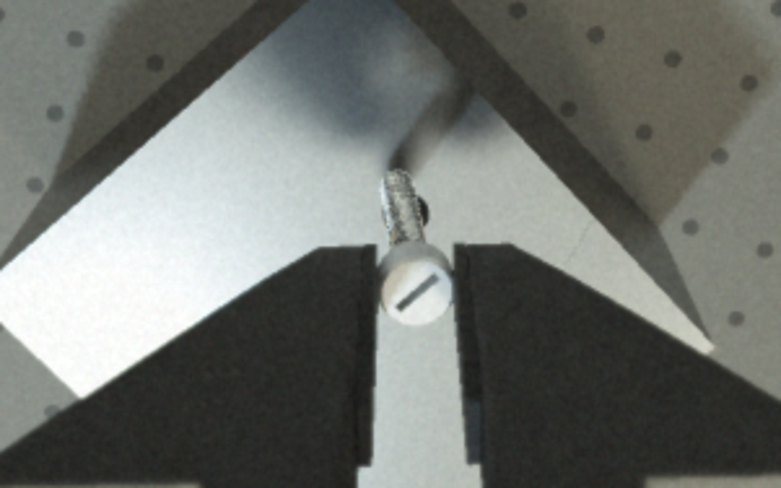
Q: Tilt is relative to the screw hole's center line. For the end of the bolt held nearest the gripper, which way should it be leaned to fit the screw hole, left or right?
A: left
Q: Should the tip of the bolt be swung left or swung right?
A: It should be swung right.
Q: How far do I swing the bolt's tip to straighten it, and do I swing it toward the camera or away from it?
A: 2°, away from the camera
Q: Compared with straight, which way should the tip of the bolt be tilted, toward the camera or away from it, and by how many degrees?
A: Away from the camera, 2°
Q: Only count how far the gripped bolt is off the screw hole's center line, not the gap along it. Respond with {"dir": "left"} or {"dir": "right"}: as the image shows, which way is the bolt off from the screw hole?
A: {"dir": "left"}
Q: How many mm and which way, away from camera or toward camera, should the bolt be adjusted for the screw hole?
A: 4.4 mm away from the camera.
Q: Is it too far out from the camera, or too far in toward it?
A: Too far in toward the camera, 4.4 mm.
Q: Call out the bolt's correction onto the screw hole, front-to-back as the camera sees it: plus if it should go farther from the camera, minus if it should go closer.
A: +4.4 mm
